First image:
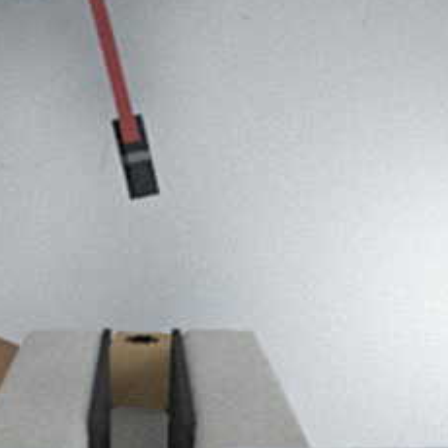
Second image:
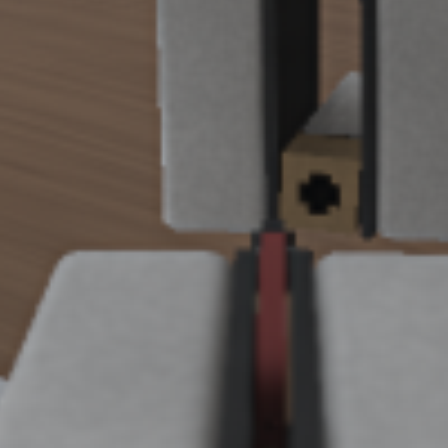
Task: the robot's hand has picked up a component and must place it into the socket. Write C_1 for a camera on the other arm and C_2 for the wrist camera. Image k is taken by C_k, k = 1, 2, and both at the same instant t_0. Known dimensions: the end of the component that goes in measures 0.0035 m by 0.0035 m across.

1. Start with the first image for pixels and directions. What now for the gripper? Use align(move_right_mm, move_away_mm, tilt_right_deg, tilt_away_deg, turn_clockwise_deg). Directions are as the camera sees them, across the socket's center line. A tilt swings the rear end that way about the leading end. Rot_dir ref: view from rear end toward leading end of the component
align(-0.4, 1.3, 12, -1, 4)
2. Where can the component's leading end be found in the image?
[145, 197]
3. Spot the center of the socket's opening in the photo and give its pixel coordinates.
[141, 339]
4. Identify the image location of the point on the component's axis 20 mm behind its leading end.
[105, 31]
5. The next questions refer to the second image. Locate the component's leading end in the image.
[274, 240]
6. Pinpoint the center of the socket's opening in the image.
[319, 194]
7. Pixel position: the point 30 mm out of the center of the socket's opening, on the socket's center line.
[241, 314]
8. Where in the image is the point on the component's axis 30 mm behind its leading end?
[272, 407]
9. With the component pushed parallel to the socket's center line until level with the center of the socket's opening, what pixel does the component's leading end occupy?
[314, 180]
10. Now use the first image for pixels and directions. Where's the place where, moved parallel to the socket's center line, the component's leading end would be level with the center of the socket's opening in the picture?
[145, 342]
